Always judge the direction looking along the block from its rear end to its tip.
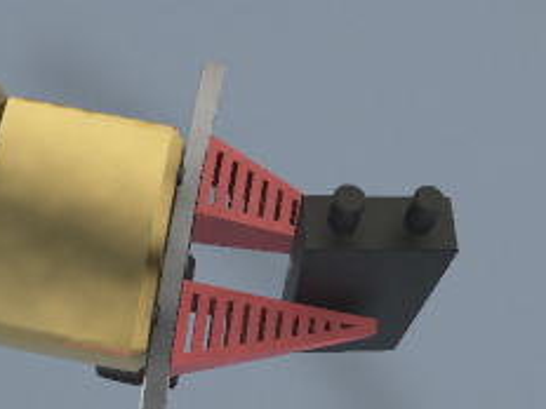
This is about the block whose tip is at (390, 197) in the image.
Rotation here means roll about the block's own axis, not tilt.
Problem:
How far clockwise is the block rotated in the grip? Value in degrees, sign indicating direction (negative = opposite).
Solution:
9

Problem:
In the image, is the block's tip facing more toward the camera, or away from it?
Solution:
toward

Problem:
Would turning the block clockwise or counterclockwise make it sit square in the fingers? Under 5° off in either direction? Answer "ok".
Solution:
counterclockwise
